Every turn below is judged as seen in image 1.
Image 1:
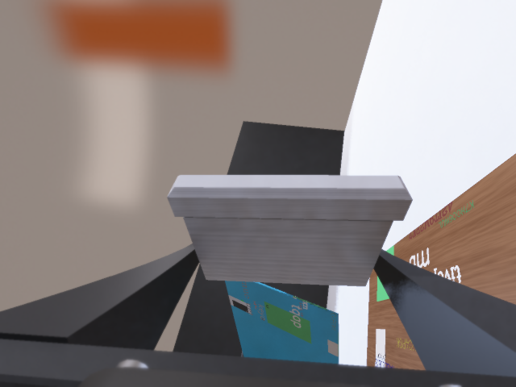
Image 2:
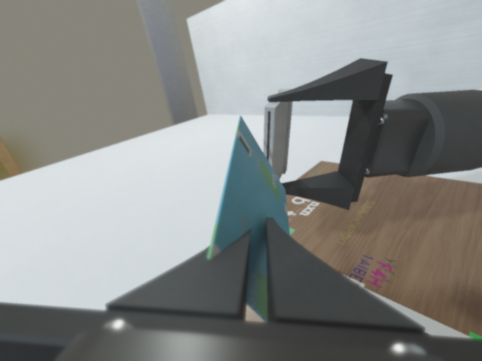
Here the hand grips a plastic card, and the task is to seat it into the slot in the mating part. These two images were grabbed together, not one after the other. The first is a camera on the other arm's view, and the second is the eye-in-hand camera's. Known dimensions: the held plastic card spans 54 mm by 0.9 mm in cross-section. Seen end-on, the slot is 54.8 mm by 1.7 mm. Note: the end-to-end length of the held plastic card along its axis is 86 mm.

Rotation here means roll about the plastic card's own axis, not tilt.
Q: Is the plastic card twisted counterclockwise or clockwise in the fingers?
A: clockwise
